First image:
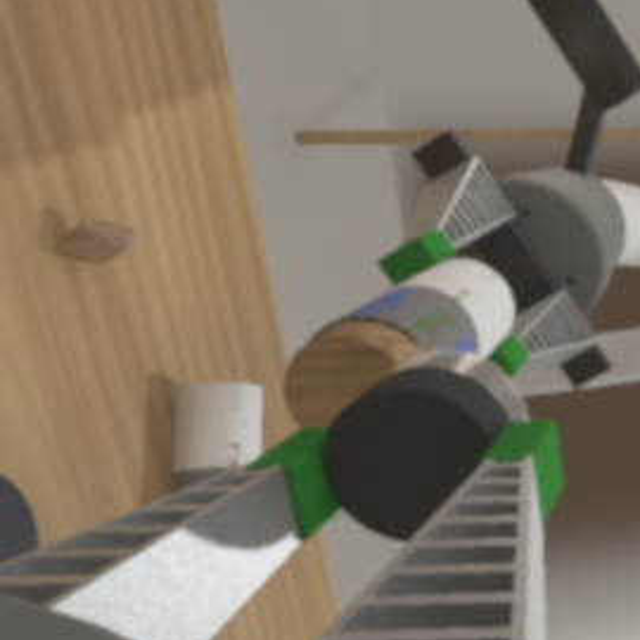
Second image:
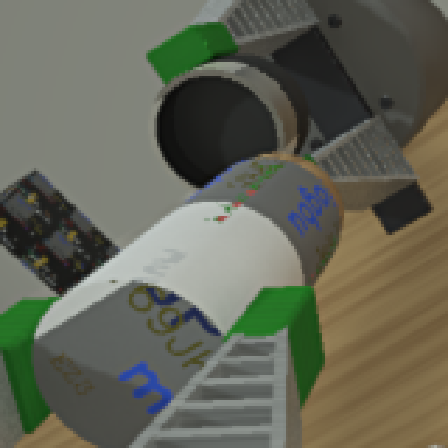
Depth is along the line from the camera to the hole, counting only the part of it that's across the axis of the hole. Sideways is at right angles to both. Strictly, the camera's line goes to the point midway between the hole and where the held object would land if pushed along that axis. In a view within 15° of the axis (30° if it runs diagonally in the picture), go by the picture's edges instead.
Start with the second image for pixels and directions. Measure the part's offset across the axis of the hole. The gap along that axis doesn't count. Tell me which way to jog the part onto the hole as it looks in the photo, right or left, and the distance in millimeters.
Left, 16.5 millimeters
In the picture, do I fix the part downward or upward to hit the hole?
Fix it upward in the picture.
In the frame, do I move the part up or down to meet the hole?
up
